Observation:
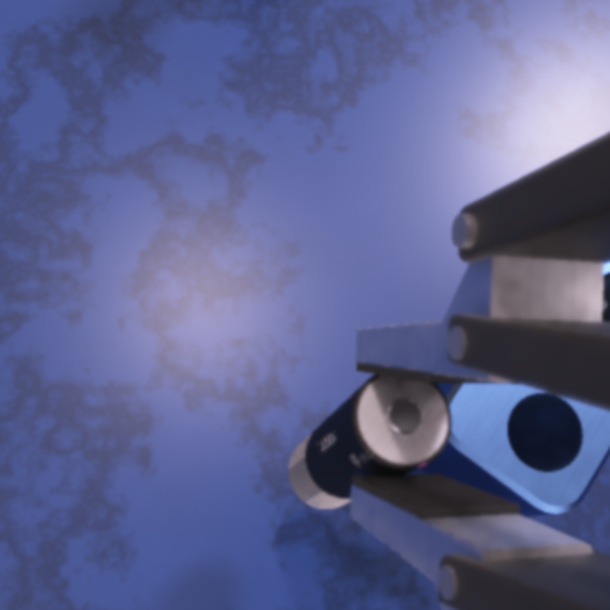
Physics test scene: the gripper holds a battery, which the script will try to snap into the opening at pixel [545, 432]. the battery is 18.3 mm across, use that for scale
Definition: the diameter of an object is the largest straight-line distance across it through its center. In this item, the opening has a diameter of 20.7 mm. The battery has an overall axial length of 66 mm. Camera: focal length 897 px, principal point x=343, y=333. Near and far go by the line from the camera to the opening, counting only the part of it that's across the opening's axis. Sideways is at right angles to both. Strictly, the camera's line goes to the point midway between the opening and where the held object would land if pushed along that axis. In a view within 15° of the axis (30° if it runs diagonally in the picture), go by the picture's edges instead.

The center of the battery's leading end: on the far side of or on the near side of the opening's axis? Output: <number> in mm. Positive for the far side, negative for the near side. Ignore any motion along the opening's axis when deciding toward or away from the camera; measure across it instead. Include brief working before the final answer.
Leading end at x=325, y=471, opening at x=545, y=432
Gap along the axis ≈ 2.1 mm
Pushed straight in, it lands at x=324, y=472
Its miss has a component of 218.8 px to the near side
Scale that way ≈ 3.81 px/mm
Offset = 218.8 / 3.81 = 57.4 mm
So: -57.4
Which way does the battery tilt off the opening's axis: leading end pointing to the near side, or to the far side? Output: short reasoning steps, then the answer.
Leading end at x=325, y=471
50 mm back along its center line: x=380, y=433
If it were straight, that would be at x=362, y=447
The difference has a component of 22.2 px to the far side
At about 5.12 px/mm, that's 22.2 / 5.12 = 4.3 mm
Its back end leans asin(4.3 / 50) = 5° that way, so its leading end points to the near side
So: near side
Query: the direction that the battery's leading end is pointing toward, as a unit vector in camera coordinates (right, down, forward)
[-0.23, 0.29, 0.93]
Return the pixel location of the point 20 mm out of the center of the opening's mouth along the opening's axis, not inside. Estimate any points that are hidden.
x=577, y=420
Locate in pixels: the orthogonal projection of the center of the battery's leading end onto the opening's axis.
x=548, y=430
